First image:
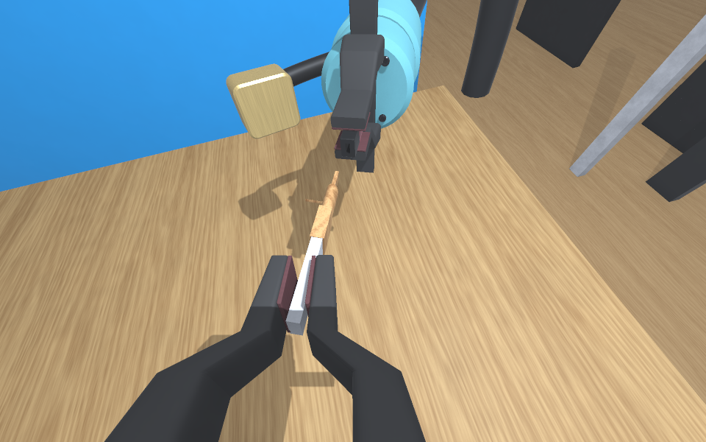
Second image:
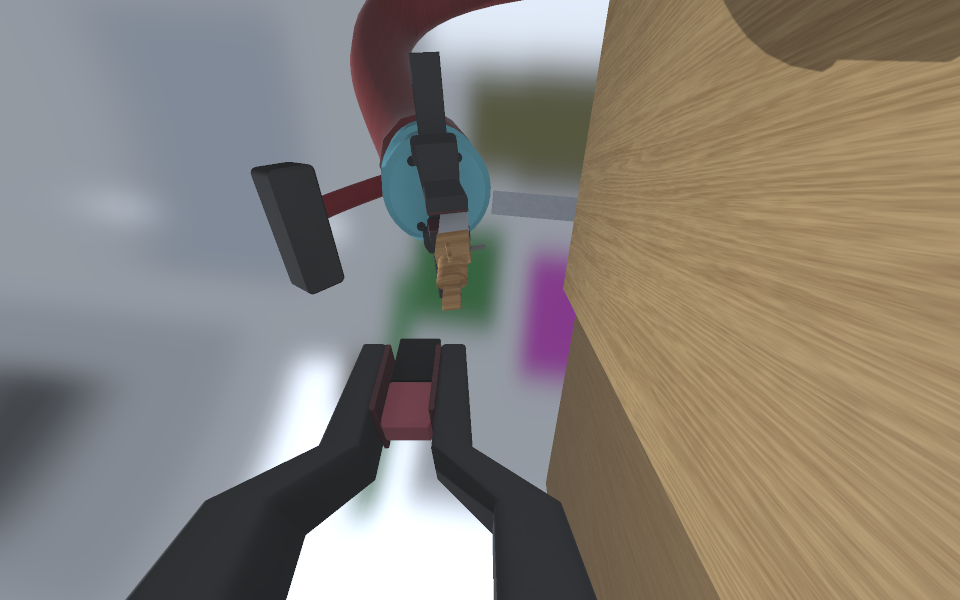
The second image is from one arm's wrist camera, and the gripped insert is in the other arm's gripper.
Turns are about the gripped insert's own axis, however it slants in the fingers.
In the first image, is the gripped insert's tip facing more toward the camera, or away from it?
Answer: away

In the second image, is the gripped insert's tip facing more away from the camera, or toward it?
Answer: toward

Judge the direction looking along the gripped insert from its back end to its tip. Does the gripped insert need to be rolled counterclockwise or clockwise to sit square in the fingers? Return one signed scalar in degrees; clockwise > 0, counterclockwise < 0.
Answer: -4.6
